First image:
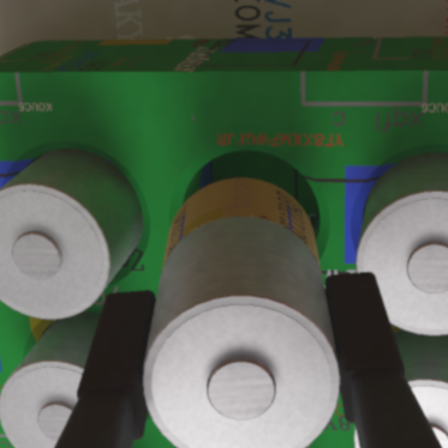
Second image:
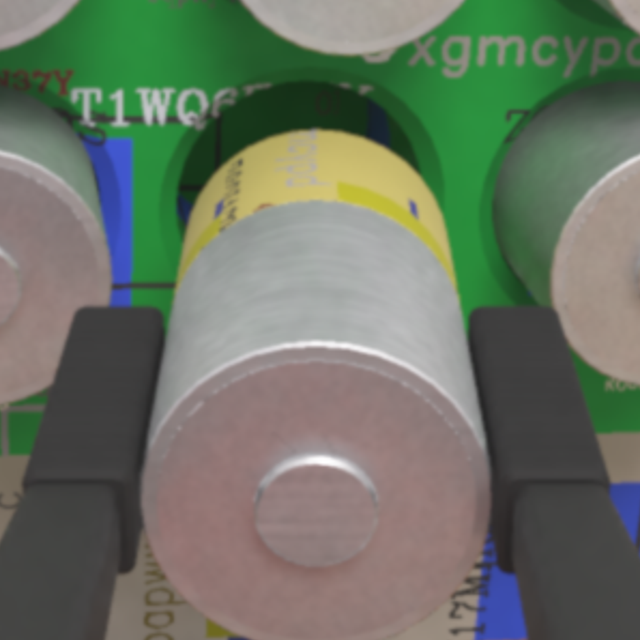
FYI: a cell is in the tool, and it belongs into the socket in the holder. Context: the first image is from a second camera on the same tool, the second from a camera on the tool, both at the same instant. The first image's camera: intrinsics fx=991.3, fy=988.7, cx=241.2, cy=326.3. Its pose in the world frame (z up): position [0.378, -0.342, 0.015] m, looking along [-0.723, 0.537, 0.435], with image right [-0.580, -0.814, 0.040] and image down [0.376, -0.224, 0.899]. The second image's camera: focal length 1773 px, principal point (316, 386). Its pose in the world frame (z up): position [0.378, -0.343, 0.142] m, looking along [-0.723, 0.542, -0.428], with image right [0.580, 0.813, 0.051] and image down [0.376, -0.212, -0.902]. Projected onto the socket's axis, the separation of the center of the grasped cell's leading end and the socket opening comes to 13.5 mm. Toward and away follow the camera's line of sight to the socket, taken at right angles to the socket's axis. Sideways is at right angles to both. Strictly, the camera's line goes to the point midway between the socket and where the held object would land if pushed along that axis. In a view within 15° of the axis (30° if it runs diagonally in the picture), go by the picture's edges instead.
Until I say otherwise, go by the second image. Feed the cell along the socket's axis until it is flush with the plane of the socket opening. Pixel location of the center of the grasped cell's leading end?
(293, 209)
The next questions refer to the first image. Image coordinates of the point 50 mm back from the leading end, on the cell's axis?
(241, 386)
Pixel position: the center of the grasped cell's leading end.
(241, 248)
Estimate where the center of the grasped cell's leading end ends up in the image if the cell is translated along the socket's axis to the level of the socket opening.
(254, 222)
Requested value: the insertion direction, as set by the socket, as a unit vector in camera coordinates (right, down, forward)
[0.18, -0.44, 0.88]
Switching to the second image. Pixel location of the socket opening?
(303, 208)
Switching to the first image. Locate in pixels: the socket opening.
(248, 222)
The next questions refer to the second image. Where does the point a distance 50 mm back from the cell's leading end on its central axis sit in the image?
(316, 505)
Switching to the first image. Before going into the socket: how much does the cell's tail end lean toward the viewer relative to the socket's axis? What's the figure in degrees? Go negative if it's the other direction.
5
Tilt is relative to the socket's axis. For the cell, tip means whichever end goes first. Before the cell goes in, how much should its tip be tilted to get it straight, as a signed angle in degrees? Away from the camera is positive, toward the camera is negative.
-5°
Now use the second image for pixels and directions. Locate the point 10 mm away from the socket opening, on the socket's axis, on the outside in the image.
(320, 242)
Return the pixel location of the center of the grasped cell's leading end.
(316, 255)
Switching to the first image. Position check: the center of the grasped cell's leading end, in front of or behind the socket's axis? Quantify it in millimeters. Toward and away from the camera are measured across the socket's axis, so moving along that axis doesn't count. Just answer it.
in front, 0.5 mm
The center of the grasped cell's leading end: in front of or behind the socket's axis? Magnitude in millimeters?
in front, 0.5 mm
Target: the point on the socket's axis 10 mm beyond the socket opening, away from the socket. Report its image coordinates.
(239, 241)
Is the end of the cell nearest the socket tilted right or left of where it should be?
left
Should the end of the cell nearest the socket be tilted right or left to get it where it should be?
right
